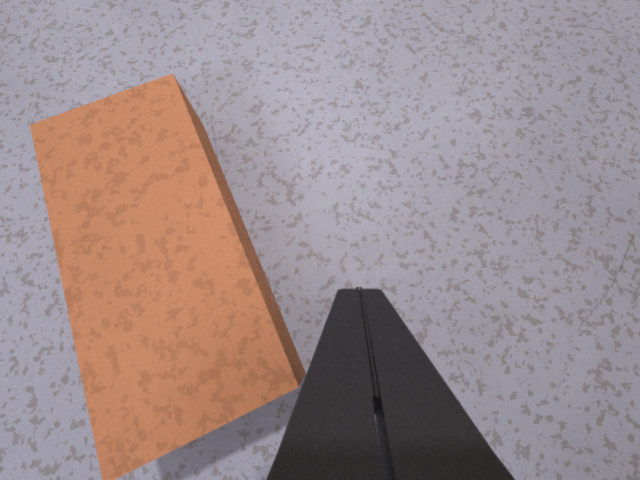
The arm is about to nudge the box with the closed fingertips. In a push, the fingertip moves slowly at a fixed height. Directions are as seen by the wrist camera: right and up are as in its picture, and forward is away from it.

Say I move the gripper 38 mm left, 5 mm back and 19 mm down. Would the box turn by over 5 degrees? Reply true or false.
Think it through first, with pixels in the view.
The push goes from (358, 295) to (226, 364).
In the view, it goes mostly left.
The center of mass is at (169, 250).
The push's line passes below the center of mass.
Pushing left, below the center of mass, turns it clockwise.
Answer: true

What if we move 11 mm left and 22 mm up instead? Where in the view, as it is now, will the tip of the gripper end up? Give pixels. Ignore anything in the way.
(321, 223)

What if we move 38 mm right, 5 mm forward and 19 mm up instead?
(475, 232)
